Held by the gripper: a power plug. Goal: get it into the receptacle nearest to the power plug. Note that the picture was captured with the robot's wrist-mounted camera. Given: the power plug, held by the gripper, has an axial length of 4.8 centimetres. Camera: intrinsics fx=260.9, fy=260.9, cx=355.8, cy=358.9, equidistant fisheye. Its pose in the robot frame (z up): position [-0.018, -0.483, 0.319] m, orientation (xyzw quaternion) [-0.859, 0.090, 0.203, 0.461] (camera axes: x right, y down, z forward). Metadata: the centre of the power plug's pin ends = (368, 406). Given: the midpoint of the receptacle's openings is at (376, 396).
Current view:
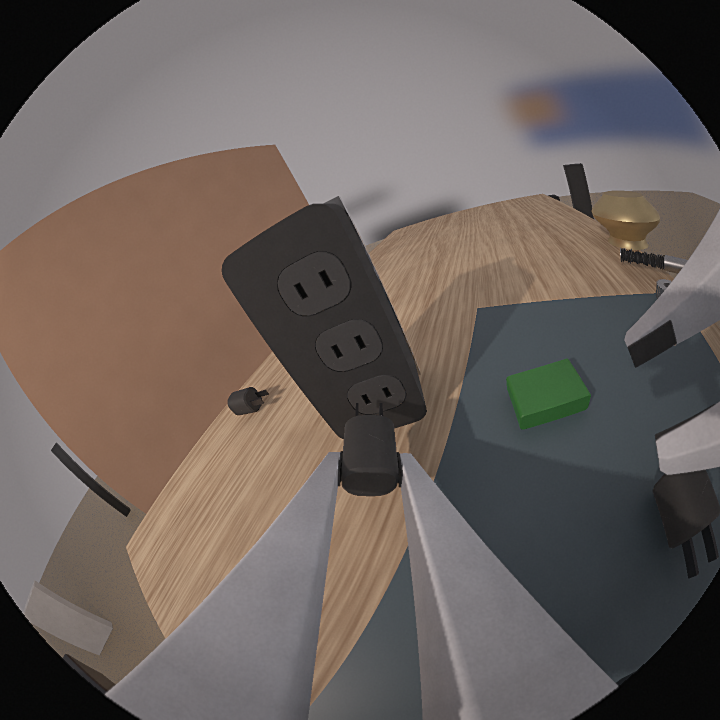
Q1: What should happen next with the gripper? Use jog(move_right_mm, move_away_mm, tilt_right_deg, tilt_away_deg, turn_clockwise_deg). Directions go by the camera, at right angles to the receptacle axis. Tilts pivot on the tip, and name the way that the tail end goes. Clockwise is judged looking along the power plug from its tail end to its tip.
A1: jog(4.4, -1.1, 0, 0, -26)
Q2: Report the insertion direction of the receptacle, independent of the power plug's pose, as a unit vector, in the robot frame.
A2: [0.00, 1.00, 0.00]
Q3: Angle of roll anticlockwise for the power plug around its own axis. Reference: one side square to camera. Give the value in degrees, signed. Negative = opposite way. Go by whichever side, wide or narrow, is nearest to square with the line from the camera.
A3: -2
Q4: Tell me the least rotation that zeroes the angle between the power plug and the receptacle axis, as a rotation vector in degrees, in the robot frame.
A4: [0, 0, 0]
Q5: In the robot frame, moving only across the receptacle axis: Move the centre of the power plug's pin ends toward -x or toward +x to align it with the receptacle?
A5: +x
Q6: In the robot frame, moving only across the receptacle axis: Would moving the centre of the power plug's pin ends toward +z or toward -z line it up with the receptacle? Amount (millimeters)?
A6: 1 mm -z
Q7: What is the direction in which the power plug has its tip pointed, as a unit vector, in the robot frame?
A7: [-0.01, 1.00, 0.01]
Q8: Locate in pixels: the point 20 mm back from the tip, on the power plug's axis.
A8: (369, 435)
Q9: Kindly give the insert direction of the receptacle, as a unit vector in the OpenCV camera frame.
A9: [0.03, -0.56, 0.83]
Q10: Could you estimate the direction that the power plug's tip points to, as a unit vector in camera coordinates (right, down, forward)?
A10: [0.03, -0.56, 0.83]
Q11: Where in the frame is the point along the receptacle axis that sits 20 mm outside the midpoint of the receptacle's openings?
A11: (377, 422)
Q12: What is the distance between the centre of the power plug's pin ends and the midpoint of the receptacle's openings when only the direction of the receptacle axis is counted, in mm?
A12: 7
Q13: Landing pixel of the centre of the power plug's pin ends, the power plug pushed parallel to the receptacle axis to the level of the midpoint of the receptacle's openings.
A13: (368, 397)
